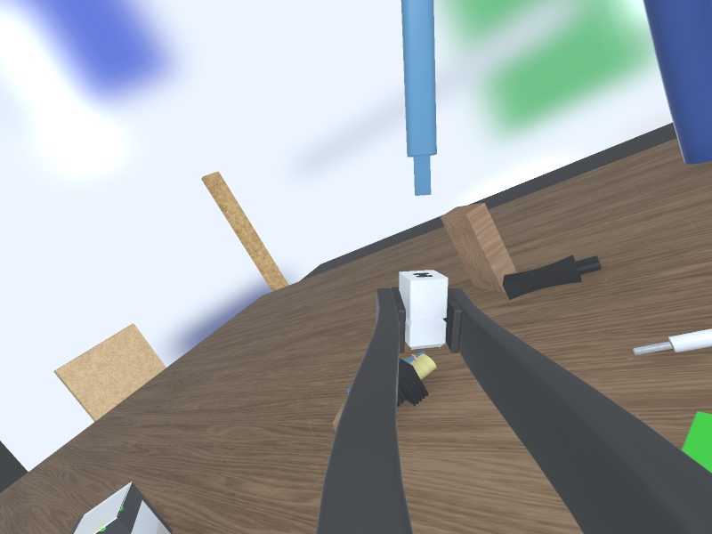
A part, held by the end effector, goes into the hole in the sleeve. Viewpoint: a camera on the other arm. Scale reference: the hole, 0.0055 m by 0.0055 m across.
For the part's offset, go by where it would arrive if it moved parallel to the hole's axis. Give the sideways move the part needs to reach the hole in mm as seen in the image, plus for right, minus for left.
+0.6 mm
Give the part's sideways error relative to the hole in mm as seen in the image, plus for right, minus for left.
-0.6 mm
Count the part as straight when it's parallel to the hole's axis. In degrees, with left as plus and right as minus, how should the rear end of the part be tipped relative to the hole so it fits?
-3.0°
